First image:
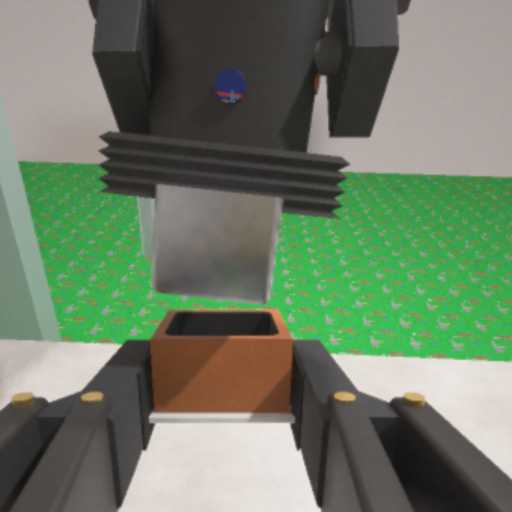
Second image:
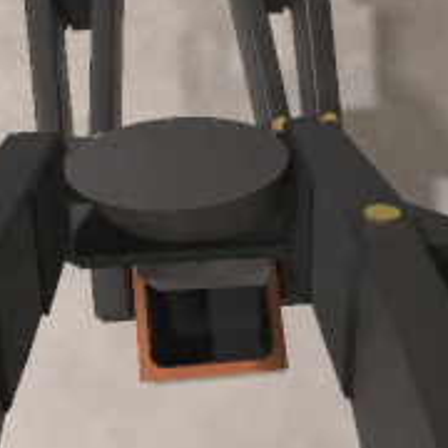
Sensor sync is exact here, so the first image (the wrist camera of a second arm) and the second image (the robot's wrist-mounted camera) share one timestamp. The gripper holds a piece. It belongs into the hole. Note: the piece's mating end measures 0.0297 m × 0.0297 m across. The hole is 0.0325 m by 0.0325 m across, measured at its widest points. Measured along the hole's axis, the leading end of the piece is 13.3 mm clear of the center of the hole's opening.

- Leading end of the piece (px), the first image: [214, 289]
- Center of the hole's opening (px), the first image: [222, 322]
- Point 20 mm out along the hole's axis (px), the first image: [222, 258]
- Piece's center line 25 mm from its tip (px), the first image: [223, 192]
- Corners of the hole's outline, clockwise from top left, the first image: [178, 311], [269, 311], [278, 335], [165, 335]
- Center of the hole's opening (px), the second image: [207, 300]
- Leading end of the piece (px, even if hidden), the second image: [208, 231]
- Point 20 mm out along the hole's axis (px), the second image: [208, 293]
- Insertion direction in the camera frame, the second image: [0.01, 0.29, 0.96]
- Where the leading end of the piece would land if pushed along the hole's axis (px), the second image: [208, 240]
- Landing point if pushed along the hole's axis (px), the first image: [215, 335]
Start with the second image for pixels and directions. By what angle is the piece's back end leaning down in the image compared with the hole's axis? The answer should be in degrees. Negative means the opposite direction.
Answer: 0
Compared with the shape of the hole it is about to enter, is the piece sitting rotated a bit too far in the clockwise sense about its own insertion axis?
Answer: Yes
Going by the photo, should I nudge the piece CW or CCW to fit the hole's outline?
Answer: Nudge it 3° CCW.
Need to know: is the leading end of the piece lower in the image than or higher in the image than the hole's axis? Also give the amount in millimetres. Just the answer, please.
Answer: 16.6 mm higher
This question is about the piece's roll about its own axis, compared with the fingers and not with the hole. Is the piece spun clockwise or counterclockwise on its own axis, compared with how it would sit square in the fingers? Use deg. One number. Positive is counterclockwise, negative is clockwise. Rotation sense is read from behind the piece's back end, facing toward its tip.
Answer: 0
